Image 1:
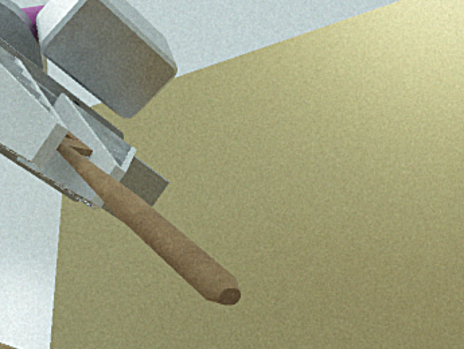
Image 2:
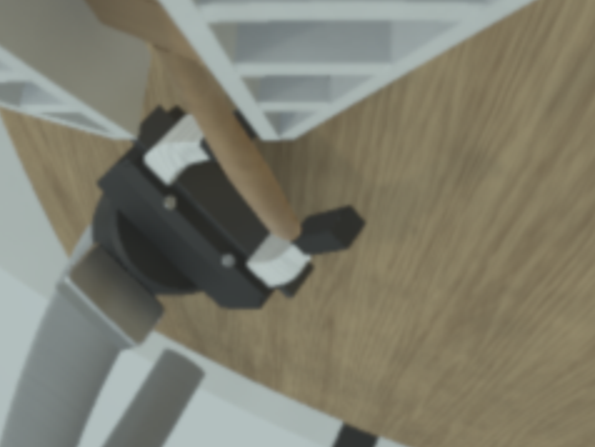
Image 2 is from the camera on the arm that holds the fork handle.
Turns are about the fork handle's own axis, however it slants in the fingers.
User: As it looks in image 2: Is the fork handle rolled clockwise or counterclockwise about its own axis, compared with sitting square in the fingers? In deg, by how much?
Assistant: Clockwise, 23 deg

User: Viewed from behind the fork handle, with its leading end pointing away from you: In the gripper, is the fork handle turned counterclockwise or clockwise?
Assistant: Clockwise
